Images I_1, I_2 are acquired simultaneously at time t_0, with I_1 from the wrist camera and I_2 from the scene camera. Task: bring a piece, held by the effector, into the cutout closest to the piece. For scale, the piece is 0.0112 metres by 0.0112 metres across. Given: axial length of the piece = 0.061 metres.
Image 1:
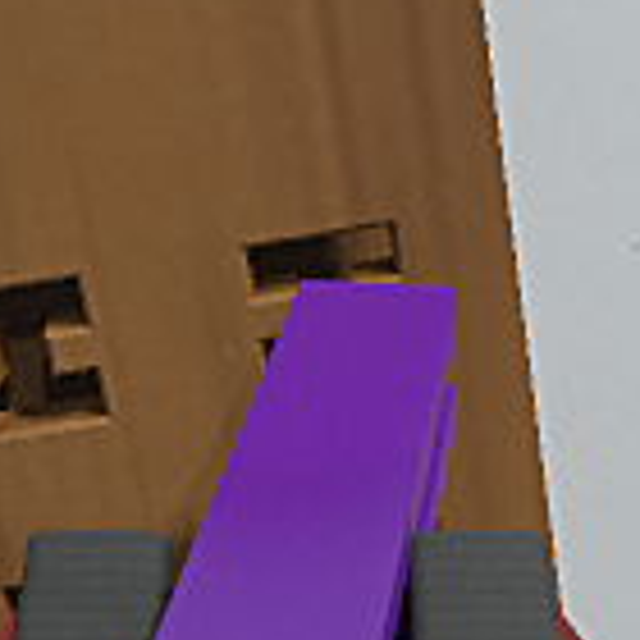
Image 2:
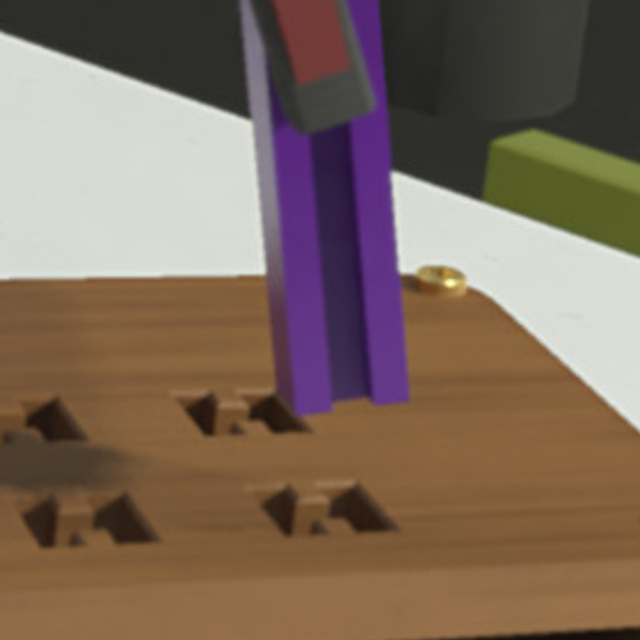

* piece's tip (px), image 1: (378, 354)
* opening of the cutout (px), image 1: (329, 310)
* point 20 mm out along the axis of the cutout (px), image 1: (334, 375)
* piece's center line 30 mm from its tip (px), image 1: (318, 563)
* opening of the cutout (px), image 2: (321, 507)
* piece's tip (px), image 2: (342, 396)
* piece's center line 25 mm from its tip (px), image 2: (320, 144)
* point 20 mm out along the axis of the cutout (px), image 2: (344, 321)
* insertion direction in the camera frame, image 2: [-0.11, 0.92, 0.38]
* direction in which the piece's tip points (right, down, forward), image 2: [0.08, 0.96, 0.26]
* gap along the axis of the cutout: 0.013 m
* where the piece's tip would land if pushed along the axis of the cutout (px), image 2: (326, 521)
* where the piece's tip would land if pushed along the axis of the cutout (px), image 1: (370, 311)
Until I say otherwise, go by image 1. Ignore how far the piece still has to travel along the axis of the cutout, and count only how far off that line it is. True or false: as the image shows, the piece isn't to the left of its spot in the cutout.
True
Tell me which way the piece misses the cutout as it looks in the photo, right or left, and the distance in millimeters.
Right, 3 millimeters
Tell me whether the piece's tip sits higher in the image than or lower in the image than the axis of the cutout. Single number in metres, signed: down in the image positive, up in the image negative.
0.000
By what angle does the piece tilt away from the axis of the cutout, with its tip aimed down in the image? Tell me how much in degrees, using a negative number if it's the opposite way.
-10
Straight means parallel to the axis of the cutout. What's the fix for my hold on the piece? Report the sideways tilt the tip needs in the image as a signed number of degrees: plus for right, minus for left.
-9°
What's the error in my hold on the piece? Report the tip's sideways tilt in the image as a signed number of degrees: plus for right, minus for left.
9°
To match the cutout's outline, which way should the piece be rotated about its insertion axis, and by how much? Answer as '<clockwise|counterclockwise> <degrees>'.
counterclockwise 10
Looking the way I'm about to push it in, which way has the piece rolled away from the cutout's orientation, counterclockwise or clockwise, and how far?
Clockwise, 10°.
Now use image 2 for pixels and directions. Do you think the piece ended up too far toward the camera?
Yes
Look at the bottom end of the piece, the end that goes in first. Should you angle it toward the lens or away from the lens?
away
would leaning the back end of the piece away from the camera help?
no
